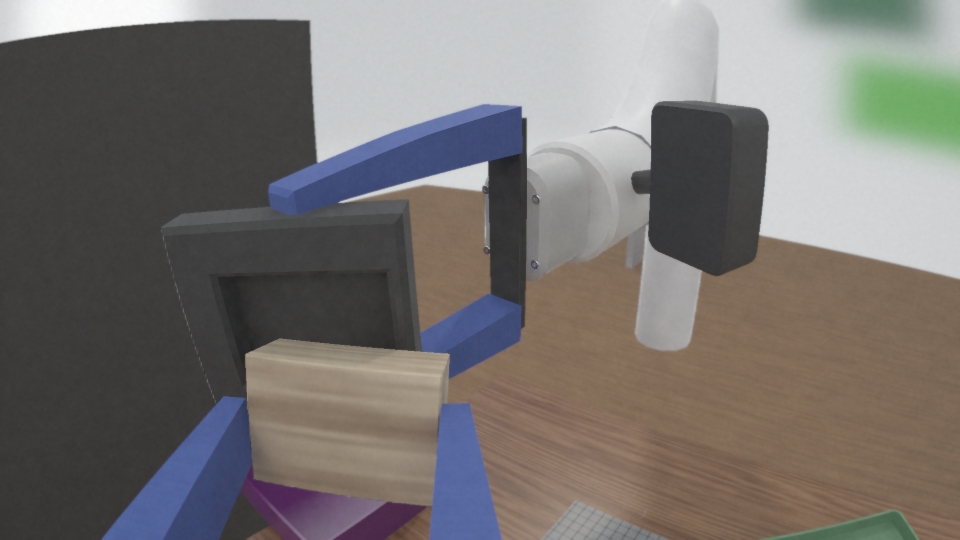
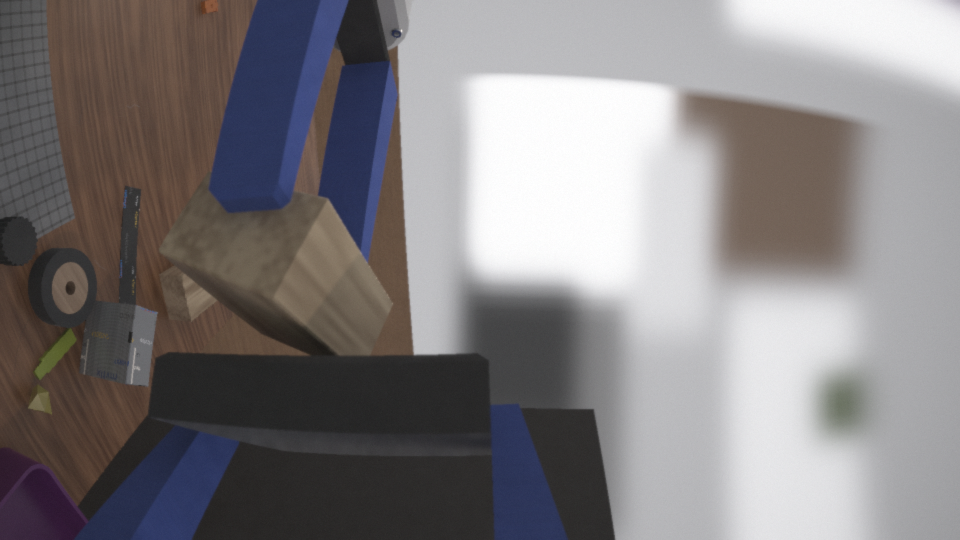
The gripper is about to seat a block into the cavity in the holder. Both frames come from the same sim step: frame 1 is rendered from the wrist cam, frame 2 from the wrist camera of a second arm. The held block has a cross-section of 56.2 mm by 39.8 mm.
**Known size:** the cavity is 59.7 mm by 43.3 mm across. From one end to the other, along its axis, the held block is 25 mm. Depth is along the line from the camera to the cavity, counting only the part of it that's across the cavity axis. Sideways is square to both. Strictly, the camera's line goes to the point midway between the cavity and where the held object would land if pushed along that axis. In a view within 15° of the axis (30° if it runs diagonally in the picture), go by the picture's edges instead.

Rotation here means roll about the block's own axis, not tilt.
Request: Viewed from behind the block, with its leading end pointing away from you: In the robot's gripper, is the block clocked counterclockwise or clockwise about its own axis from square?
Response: clockwise
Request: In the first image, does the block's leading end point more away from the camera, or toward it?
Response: away
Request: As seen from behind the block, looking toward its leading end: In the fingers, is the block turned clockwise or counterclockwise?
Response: clockwise
